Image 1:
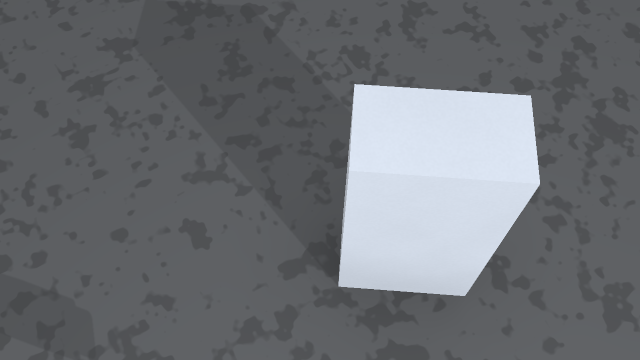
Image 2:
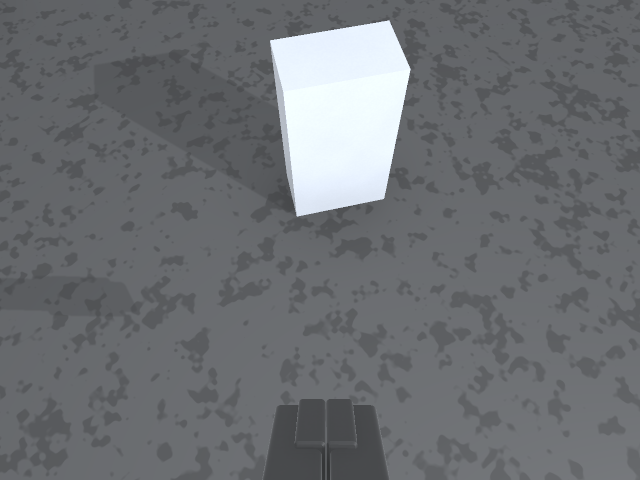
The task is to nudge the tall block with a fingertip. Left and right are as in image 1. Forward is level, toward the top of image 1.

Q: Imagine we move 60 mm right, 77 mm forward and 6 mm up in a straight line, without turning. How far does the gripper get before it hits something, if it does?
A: All the way
